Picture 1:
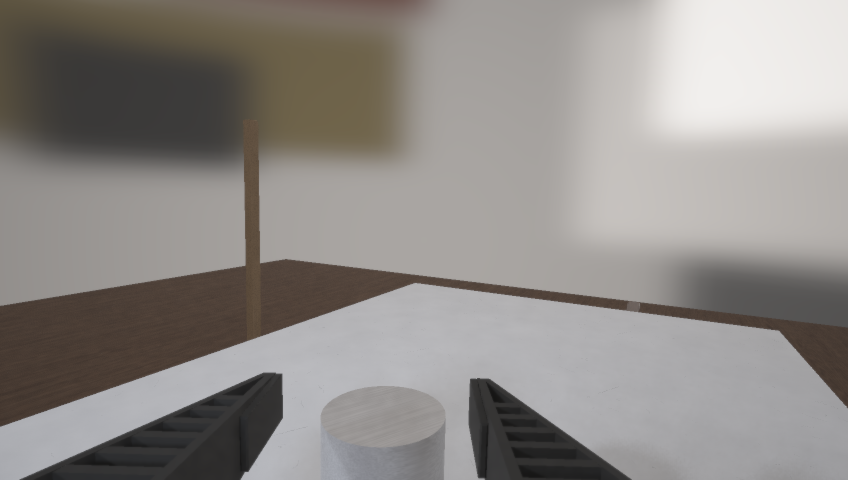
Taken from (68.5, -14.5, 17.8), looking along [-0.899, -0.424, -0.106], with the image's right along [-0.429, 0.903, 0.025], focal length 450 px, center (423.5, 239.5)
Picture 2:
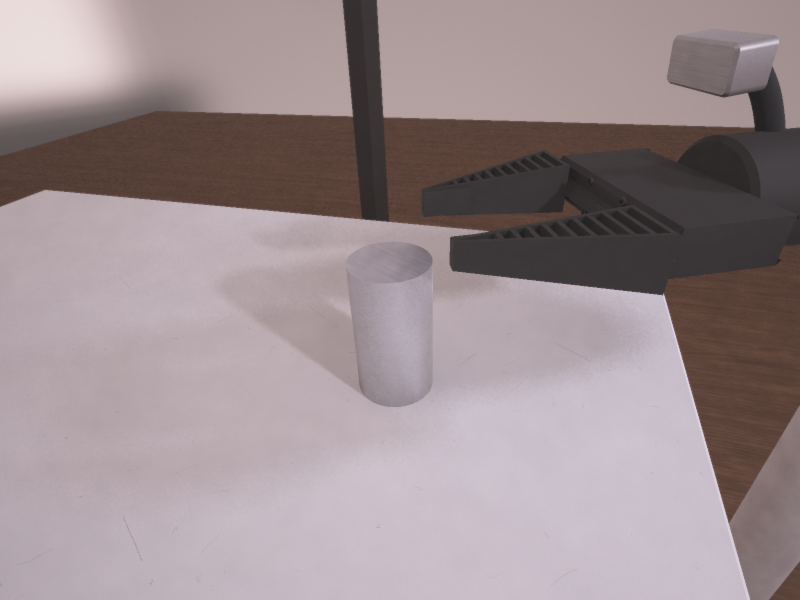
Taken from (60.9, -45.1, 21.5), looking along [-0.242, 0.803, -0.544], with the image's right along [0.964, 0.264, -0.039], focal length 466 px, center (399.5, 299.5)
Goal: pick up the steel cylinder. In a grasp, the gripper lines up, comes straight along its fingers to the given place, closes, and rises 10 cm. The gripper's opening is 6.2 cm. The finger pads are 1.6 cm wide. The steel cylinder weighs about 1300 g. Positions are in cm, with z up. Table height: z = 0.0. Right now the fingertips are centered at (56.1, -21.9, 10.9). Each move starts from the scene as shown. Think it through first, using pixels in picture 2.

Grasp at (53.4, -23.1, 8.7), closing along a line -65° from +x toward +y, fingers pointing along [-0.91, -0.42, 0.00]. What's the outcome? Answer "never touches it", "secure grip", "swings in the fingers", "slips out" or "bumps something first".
Open fingertips: (376, 242) and (391, 294)
Their height above the table: 8.7 cm
Way in: clear.
The fingers overlap it by 2.8 cm from their tips.
Width at the pads: 4.8 cm
Once gripped, the pads press on it head-on.
Weight: about 1300 g
Center of mass: (392, 325)
The pads can hold that.
Answer: secure grip

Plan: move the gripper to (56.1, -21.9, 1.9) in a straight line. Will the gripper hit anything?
Path of the gripper's tip: (435, 225) to (434, 353)
Height above the table: 10.9 cm to 1.9 cm
After 7.5 cm, the body of the gripper hits the table at (659, 342).
Answer: Yes
